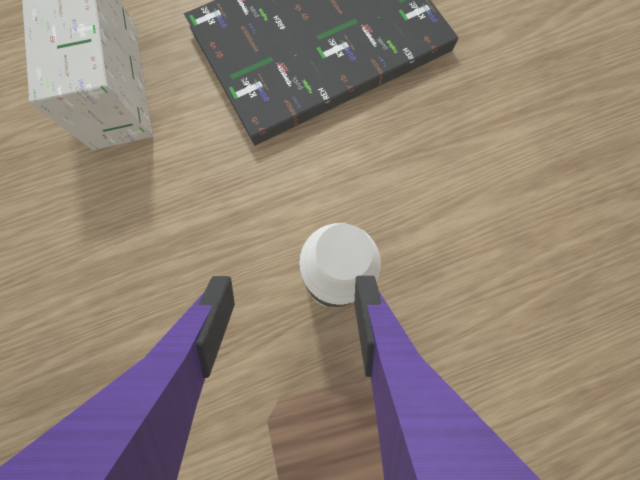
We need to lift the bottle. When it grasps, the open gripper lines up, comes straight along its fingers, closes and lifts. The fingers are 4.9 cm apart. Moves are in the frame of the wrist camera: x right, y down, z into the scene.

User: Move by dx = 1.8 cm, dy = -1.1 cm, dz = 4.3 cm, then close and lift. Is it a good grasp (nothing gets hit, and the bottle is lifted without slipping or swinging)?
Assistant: Yes
